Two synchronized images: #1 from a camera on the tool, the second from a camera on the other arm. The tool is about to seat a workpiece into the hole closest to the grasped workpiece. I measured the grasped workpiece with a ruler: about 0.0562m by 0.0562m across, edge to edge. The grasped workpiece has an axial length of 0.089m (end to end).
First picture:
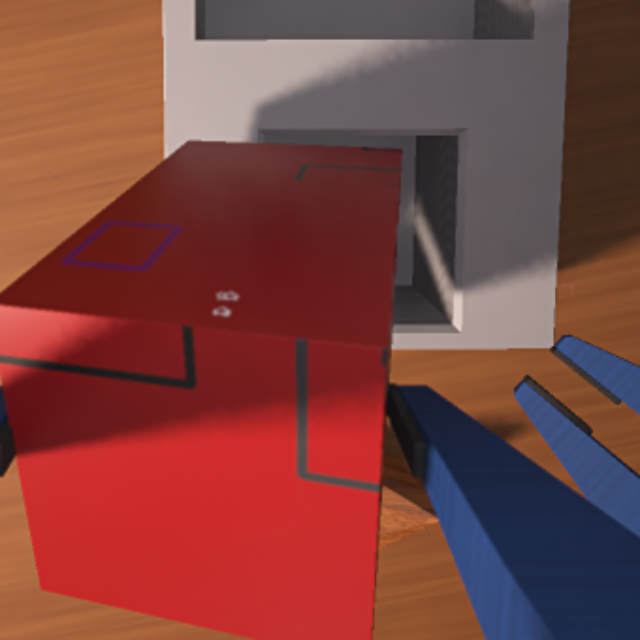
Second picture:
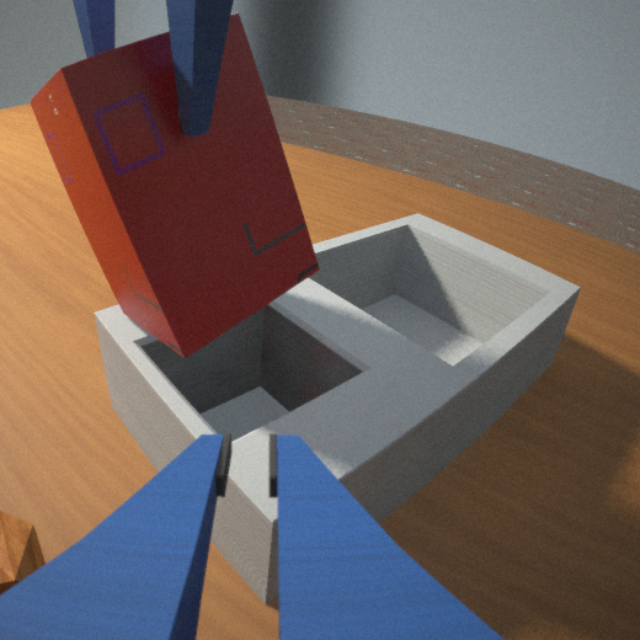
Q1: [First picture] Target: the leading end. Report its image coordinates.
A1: [291, 242]

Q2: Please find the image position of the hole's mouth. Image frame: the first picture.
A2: [361, 232]

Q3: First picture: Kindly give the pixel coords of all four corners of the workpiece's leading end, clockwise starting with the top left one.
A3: [188, 140], [402, 148], [392, 342], [199, 321]

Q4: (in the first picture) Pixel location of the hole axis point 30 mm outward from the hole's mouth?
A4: [383, 252]

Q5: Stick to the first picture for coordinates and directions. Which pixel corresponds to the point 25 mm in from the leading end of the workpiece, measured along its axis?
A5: [273, 286]

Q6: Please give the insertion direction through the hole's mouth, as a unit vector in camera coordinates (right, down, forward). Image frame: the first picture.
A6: [0.00, -0.10, 1.00]

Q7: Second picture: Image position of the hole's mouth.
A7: [248, 355]

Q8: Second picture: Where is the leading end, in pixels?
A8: [214, 293]

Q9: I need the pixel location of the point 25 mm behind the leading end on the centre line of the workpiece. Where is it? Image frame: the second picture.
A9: [189, 232]

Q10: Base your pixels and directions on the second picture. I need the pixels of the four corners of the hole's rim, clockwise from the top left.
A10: [139, 342], [264, 297], [364, 367], [227, 439]

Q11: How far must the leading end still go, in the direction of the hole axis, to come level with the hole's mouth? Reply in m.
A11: 0.015 m

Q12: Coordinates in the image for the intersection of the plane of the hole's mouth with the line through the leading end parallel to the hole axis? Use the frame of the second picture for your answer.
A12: [214, 327]

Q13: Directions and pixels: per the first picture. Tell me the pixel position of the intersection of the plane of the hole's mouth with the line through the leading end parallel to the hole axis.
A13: [288, 233]

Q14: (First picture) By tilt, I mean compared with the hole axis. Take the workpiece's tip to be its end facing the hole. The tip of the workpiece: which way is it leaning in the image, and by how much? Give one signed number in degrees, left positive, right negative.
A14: -14°

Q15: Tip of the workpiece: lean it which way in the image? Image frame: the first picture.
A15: Left

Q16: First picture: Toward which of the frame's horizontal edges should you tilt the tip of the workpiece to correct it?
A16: Toward the bottom edge

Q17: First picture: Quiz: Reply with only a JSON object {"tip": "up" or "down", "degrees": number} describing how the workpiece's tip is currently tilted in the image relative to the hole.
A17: {"tip": "up", "degrees": 14}

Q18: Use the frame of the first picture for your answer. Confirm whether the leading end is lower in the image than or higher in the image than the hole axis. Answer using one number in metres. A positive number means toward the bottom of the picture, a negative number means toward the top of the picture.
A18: 0.000

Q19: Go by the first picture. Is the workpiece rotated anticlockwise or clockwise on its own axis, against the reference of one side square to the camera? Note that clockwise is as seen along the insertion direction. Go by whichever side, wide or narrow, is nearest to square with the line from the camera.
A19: anticlockwise

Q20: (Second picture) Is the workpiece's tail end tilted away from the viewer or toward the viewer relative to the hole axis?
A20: away

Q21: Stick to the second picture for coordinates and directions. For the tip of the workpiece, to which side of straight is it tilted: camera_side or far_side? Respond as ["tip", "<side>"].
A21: ["tip", "camera_side"]

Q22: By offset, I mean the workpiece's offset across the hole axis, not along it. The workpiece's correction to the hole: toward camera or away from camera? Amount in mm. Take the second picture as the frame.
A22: Toward camera, 18 mm.
